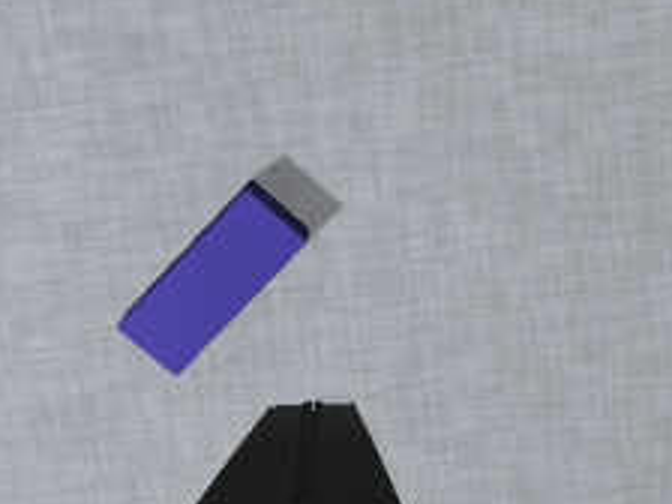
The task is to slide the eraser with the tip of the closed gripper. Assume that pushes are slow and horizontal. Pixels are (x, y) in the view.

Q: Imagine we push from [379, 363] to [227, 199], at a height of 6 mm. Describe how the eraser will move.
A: It slides, and turns counterclockwise by about 45° (seen from above).
